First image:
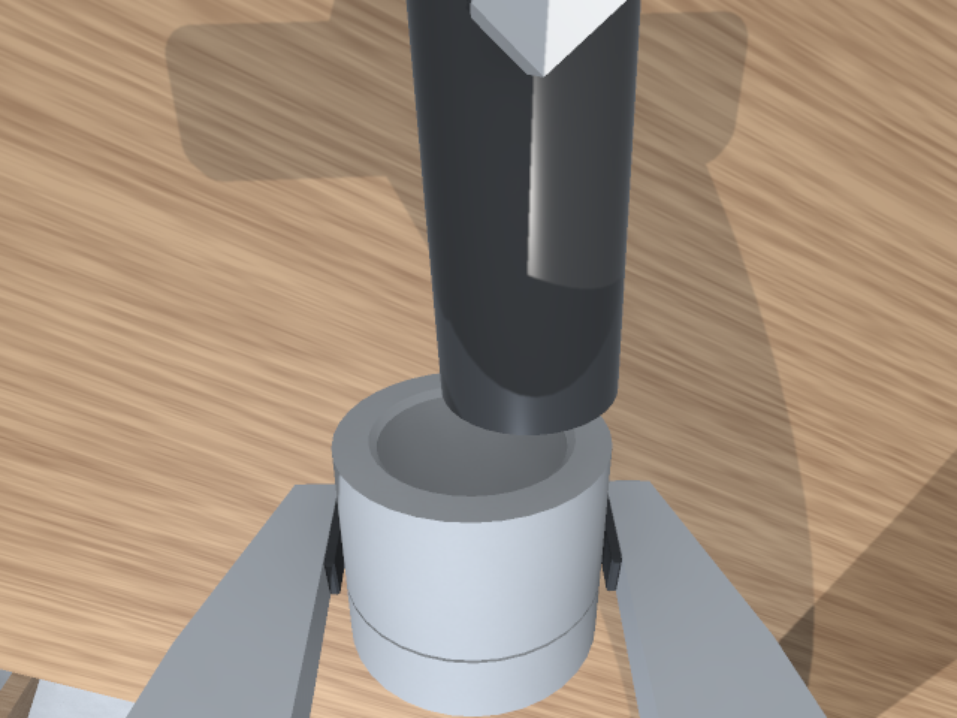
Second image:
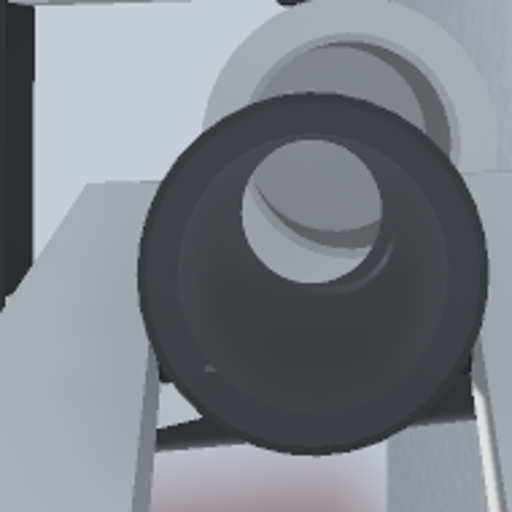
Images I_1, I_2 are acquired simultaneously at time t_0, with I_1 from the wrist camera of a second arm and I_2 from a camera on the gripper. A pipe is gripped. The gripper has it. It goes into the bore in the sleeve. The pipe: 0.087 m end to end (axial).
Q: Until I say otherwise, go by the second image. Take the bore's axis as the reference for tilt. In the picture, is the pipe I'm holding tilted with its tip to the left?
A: No

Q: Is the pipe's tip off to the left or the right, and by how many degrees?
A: The right, 4.3°

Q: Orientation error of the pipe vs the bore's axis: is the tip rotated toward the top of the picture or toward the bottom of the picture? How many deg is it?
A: down, 2.6°

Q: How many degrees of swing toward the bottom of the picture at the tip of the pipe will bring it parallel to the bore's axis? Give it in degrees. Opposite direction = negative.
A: -2.6

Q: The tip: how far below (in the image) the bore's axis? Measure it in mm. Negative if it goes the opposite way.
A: 9

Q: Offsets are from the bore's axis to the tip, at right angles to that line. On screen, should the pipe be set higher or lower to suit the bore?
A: higher
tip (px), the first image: [528, 382]
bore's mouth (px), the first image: [472, 433]
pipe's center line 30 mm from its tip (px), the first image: [525, 180]
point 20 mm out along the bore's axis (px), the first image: [470, 320]
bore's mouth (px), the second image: [351, 144]
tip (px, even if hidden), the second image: [311, 210]
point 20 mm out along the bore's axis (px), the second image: [366, 150]
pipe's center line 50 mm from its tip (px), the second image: [312, 235]
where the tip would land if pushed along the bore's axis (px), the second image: [305, 202]
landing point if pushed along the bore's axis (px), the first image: [526, 457]

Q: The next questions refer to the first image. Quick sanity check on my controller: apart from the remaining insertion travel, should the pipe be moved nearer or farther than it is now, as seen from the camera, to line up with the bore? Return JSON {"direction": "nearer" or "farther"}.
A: {"direction": "farther"}
